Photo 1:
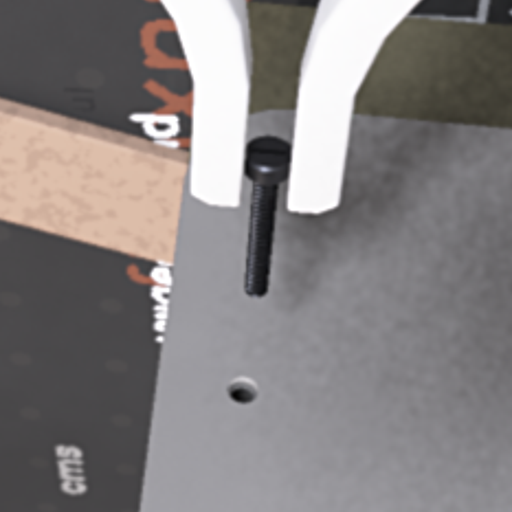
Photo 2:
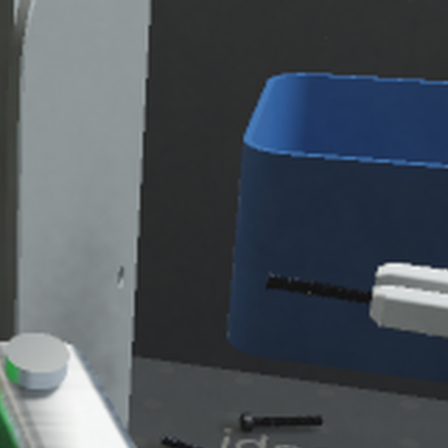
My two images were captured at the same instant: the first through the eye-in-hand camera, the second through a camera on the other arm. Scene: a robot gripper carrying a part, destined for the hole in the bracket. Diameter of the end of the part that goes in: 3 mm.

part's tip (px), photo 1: [256, 289]
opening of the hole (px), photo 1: [242, 390]
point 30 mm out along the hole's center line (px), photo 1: [261, 250]
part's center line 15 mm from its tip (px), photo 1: [263, 204]
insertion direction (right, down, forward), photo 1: [-0.01, 0.61, 0.79]
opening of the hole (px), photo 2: [121, 277]
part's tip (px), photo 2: [267, 281]
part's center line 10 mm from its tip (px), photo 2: [325, 290]
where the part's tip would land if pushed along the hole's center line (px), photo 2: [122, 260]
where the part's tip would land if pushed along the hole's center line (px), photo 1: [240, 410]
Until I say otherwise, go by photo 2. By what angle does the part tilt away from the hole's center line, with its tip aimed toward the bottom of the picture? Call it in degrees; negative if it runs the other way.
-1
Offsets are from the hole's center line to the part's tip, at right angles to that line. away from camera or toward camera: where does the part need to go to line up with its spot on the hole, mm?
away from camera, 1.2 mm
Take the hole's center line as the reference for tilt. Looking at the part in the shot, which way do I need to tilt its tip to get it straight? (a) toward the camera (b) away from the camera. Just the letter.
b
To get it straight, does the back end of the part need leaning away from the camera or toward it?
Toward the camera
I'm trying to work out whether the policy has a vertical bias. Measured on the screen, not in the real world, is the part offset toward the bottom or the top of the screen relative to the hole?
Top
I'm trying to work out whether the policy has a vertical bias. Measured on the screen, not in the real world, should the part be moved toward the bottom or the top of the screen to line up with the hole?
Bottom
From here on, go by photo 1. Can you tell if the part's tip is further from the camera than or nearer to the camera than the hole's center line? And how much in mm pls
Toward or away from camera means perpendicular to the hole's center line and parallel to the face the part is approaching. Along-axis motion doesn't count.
3.4 mm nearer
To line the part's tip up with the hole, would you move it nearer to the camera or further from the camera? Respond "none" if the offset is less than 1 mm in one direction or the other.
further
